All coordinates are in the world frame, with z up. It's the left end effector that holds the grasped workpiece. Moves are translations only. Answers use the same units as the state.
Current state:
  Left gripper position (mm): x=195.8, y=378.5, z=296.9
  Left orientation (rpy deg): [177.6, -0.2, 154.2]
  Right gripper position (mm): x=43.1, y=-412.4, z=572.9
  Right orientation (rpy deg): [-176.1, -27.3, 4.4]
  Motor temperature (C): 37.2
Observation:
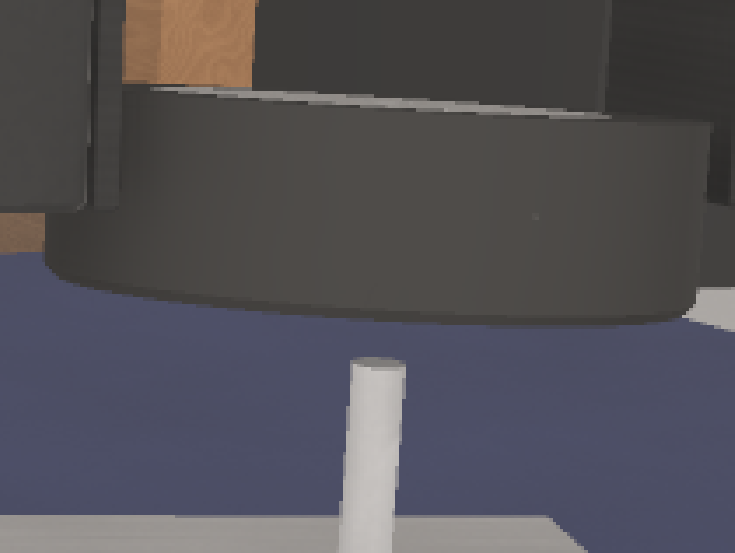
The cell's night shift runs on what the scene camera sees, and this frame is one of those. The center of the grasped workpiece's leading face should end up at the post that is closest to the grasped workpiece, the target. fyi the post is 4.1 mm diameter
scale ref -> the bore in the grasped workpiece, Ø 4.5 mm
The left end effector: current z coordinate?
296.9
